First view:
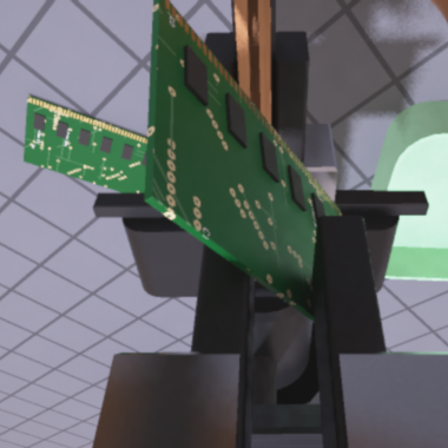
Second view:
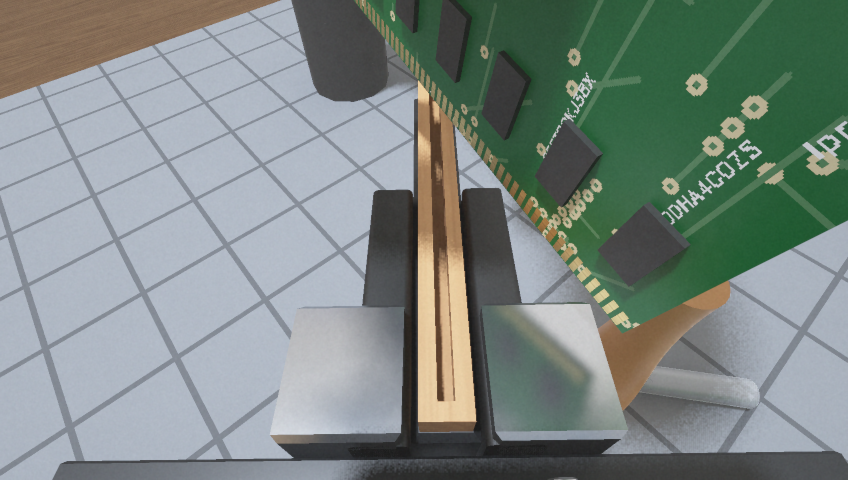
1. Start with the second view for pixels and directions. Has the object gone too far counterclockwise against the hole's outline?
Yes
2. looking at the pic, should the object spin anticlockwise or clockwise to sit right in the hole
clockwise
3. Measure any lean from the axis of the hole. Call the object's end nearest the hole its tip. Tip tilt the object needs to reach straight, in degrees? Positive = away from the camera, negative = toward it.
-9.3°
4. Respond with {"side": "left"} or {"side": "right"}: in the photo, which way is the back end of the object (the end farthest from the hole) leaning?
{"side": "right"}
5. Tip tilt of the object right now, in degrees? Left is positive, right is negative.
+6.1°
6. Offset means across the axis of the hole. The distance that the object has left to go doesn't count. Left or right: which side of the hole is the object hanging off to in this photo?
right
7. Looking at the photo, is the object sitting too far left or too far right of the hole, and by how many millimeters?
Too far right, 4.6 mm
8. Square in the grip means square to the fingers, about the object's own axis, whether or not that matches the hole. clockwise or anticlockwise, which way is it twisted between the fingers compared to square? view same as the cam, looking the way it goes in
anticlockwise
